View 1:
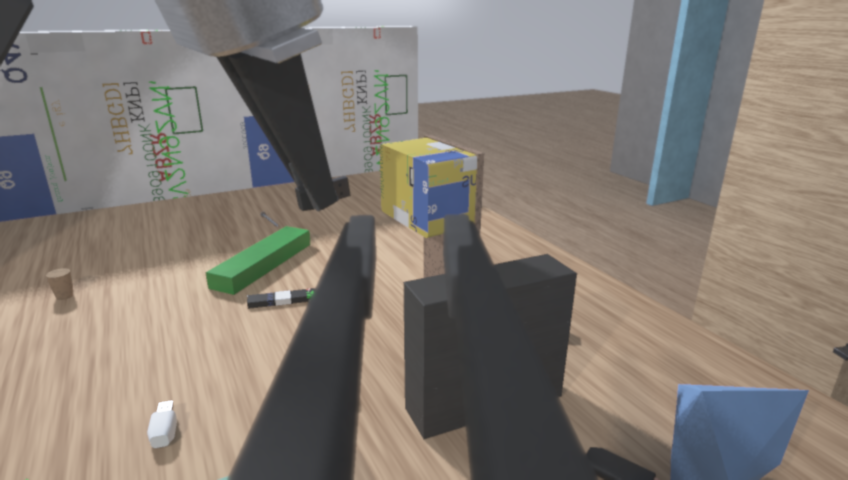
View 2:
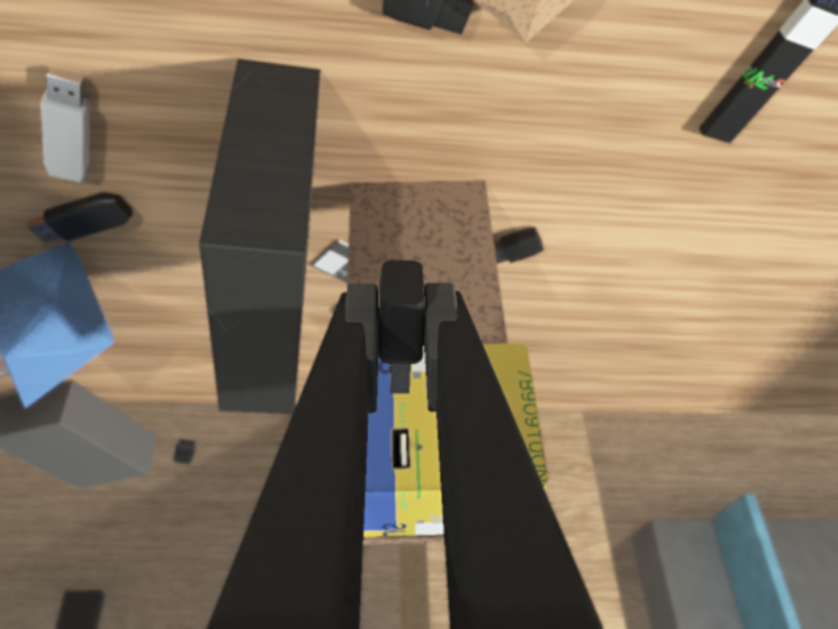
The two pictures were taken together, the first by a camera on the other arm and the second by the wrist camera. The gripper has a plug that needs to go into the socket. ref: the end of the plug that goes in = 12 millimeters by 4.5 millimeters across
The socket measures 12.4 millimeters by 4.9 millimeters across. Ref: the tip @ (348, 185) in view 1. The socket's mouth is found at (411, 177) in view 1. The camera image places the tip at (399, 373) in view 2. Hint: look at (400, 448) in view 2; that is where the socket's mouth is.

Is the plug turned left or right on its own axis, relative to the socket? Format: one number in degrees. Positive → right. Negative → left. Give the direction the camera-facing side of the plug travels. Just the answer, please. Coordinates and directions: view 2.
-1
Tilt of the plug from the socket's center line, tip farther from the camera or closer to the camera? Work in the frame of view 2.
Closer
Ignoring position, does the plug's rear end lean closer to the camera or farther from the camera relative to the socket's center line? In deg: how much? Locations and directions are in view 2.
Farther, 6°
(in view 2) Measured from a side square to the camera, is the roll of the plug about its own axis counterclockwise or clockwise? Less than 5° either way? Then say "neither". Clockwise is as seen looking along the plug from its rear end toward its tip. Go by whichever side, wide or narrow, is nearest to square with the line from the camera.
neither
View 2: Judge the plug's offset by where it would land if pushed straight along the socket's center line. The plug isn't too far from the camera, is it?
No, it isn't.
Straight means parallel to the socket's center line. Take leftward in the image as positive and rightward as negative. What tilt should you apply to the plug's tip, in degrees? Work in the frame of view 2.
-2°
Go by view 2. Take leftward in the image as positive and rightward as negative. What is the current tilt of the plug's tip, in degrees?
2°
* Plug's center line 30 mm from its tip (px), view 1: (299, 199)
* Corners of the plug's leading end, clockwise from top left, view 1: (344, 175), (348, 177), (351, 196), (347, 194)
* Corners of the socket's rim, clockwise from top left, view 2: (391, 429), (408, 428), (409, 468), (392, 468)
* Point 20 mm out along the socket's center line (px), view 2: (400, 415)
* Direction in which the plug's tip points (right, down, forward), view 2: [-0.04, 0.68, 0.73]
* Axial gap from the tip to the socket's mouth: 43.7 mm
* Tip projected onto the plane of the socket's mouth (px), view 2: (401, 453)
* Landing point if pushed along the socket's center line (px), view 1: (411, 174)
